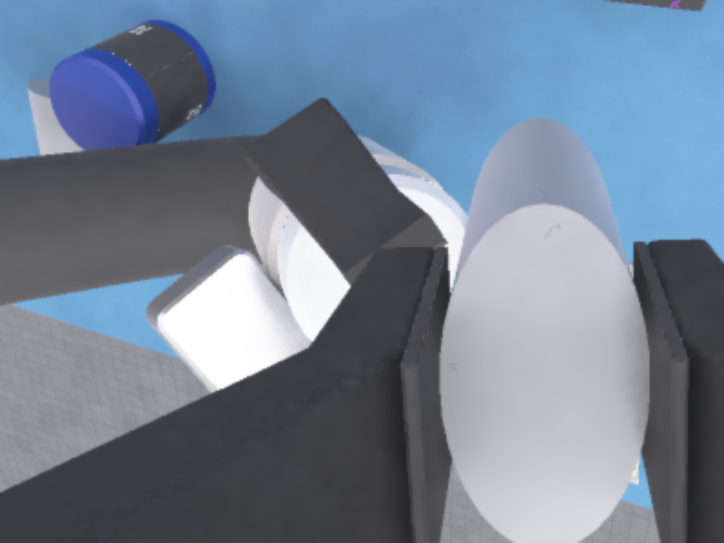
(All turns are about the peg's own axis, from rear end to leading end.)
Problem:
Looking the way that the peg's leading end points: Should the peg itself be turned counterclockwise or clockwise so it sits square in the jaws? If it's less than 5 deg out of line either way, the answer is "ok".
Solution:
ok
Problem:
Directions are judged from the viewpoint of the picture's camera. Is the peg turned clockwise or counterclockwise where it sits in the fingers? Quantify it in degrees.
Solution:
Clockwise, 1 deg
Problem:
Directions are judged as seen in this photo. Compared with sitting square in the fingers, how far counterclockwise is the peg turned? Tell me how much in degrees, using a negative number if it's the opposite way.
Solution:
-1
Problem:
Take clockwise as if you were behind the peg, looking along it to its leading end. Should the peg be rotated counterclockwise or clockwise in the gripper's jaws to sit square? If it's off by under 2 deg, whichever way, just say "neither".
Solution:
neither
